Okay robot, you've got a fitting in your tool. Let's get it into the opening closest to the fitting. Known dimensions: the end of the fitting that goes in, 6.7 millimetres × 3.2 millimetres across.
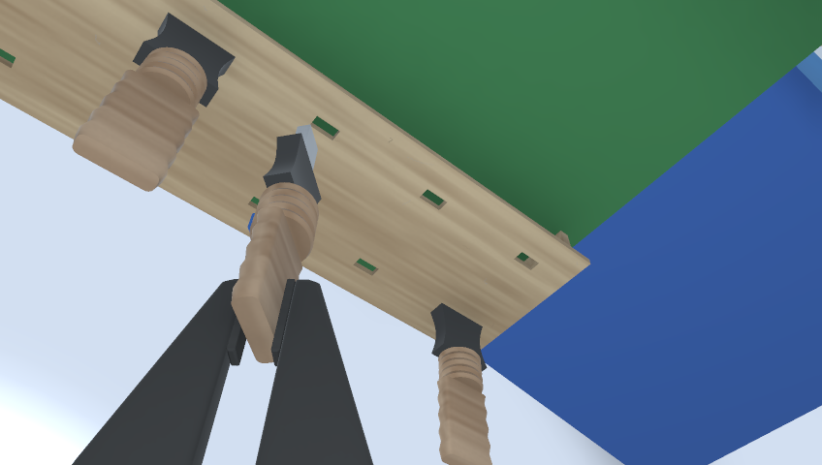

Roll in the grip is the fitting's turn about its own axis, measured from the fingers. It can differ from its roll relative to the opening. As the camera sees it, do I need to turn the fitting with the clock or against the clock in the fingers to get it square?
with
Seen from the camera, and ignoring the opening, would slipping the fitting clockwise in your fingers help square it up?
Yes
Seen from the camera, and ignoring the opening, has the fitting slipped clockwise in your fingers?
No
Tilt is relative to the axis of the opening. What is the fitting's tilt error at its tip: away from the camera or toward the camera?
The tip is off by 3° away from the camera.
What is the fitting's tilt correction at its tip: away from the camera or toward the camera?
The tip needs 3° toward the camera.
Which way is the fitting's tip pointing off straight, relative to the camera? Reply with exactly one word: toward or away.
away
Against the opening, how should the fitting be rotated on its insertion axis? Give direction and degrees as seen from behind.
Anticlockwise 42°
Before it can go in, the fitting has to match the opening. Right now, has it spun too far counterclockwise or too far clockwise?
clockwise
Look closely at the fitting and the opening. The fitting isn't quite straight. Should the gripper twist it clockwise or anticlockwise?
anticlockwise
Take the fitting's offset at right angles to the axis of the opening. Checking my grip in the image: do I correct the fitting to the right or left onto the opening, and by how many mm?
Right, 3.5 mm
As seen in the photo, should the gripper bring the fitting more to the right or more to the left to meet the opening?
It should bring it more to the right.
